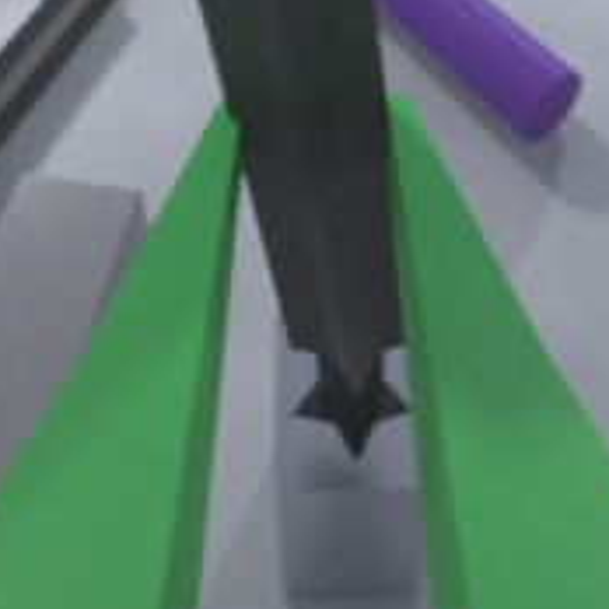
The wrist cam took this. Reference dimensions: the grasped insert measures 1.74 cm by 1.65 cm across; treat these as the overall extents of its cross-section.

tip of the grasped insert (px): [354, 323]
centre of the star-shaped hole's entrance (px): [353, 390]
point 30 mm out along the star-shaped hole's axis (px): [357, 287]
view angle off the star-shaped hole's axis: 23 degrees
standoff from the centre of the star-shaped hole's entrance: 29 mm
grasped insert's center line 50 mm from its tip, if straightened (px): [365, 76]
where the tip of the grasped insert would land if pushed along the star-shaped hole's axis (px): [349, 423]
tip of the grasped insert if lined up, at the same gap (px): [357, 289]
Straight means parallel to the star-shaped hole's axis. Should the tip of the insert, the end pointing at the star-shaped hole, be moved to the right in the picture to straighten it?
No
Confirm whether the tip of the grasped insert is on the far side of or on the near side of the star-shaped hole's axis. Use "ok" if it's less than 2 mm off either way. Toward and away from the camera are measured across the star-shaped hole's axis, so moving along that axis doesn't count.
near side
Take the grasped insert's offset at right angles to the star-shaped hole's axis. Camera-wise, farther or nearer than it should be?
Nearer
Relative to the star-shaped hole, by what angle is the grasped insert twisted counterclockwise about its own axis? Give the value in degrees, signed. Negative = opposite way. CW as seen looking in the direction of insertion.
-2
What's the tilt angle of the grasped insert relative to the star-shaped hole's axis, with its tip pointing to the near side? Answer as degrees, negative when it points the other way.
2
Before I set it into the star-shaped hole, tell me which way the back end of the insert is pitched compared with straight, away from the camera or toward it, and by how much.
Away from the camera by 2°
